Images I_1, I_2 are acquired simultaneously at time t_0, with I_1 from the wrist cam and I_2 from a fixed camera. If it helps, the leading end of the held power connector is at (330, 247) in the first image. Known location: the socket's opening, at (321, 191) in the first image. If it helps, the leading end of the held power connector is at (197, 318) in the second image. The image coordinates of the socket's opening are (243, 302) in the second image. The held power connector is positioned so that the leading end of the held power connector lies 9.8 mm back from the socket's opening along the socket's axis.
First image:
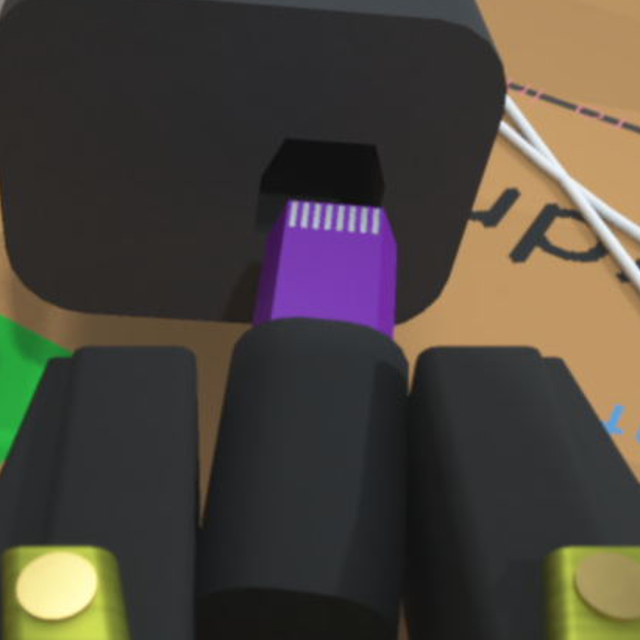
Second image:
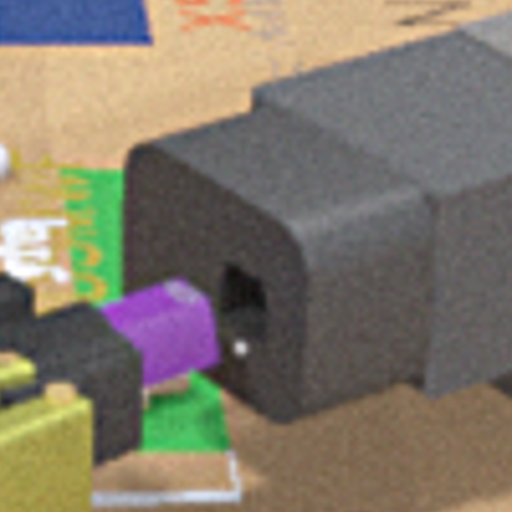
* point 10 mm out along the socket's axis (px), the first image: (328, 248)
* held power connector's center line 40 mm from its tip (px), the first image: (293, 611)
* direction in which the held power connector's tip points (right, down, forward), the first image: [0.14, -0.79, 0.59]
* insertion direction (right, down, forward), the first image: [0.00, -0.75, 0.67]
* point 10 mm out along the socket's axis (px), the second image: (195, 317)
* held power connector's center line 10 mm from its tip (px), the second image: (143, 336)
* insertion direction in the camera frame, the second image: [0.78, -0.24, 0.57]
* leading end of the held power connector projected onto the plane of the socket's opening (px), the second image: (244, 303)
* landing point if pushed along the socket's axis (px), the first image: (323, 192)

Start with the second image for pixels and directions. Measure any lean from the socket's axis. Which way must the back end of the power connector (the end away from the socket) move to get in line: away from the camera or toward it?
Toward it

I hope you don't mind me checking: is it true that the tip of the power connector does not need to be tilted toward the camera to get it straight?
Yes

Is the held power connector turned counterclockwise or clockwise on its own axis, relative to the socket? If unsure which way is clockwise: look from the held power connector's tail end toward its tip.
counterclockwise

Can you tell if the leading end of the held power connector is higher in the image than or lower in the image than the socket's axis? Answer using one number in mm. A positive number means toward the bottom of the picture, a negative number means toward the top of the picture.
0.2

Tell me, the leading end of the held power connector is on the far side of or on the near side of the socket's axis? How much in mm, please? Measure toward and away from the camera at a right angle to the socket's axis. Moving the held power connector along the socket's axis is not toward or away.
near side, 0.1 mm
